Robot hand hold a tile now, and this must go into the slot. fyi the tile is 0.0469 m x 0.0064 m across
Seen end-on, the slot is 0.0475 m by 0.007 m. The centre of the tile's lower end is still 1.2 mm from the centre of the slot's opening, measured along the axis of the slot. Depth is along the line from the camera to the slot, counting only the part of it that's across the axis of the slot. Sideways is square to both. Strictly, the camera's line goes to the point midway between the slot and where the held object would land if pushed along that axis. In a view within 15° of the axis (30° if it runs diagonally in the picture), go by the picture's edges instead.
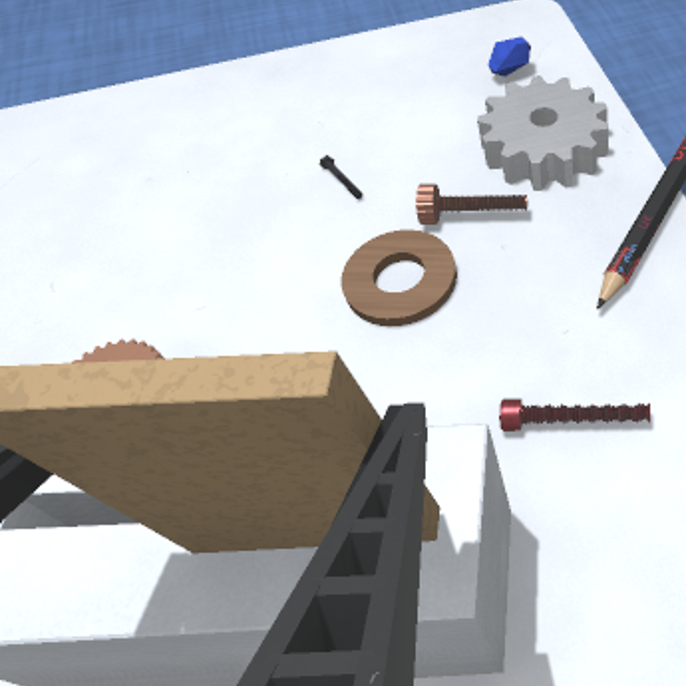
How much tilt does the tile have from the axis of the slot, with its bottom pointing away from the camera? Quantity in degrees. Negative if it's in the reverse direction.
-1
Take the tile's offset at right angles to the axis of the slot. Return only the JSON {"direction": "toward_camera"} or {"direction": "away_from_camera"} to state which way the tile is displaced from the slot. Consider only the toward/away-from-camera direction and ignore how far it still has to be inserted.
{"direction": "toward_camera"}
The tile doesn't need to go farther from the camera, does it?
Yes, it does.
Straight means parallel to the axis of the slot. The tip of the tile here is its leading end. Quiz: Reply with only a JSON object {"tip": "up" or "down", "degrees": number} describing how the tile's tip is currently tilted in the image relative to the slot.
{"tip": "up", "degrees": 3}
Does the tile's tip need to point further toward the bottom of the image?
Yes
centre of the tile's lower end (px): [319, 530]
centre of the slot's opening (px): [131, 506]
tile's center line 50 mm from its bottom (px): [200, 428]
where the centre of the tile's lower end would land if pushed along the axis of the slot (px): [320, 532]
